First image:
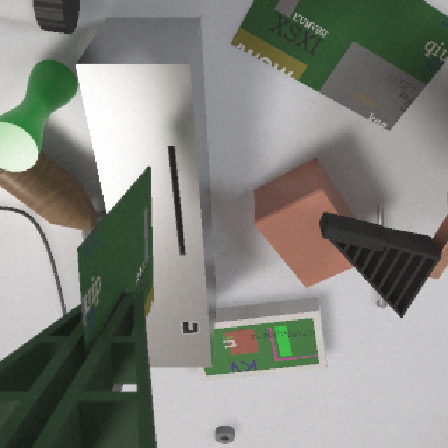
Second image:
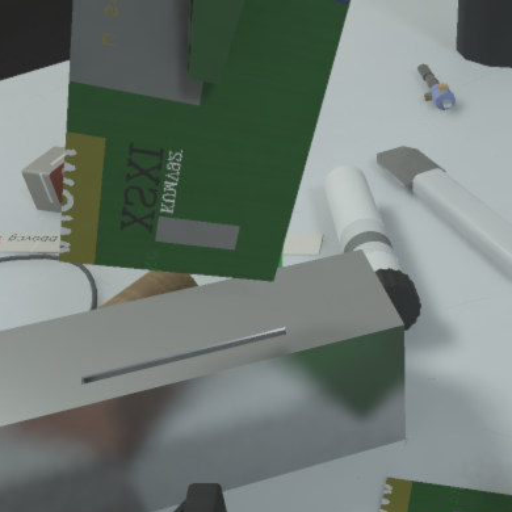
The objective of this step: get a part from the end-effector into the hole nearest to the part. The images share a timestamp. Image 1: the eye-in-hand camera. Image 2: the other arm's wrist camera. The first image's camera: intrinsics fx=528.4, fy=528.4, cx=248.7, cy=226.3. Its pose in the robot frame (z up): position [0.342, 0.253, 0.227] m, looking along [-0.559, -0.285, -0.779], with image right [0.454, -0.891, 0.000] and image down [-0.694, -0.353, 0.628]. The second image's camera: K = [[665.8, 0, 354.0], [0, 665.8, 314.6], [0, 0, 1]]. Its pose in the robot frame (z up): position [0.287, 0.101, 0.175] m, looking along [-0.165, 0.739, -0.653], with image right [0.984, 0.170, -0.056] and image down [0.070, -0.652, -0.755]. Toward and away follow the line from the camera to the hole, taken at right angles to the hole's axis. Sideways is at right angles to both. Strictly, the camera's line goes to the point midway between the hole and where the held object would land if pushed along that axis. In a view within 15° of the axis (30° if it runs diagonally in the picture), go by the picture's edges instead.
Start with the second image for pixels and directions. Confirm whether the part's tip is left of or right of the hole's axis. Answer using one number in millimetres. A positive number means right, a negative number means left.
2.6
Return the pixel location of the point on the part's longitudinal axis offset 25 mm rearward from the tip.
(187, 186)
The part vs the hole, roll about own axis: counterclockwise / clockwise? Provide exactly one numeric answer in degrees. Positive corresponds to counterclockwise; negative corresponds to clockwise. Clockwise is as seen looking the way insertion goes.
-2
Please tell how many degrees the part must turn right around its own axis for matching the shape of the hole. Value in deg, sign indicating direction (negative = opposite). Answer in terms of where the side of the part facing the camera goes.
2
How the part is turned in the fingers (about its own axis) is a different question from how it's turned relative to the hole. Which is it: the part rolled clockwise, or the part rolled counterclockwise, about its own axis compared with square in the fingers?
Clockwise
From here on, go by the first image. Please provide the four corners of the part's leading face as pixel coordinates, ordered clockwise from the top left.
(148, 169), (150, 169), (154, 297), (151, 297)
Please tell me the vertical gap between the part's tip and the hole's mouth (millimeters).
22.7
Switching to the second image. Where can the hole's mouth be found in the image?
(186, 355)
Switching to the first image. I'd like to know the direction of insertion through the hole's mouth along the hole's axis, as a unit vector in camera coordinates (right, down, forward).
[0.00, -0.63, 0.78]
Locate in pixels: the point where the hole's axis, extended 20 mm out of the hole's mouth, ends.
(171, 235)
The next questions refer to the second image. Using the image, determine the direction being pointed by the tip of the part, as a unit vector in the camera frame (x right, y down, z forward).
[-0.29, 0.78, 0.55]
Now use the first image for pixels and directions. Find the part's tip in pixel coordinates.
(151, 236)
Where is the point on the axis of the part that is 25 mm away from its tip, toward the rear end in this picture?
(138, 260)
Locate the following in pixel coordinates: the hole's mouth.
(177, 204)
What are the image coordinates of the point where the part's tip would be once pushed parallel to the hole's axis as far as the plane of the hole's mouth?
(159, 200)
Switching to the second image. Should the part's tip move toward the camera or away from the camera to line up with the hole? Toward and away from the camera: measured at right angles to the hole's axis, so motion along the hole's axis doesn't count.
Toward
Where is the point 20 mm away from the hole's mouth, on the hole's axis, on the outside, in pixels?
(169, 298)
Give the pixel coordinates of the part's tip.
(172, 271)
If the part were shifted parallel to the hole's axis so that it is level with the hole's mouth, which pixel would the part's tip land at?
(191, 336)
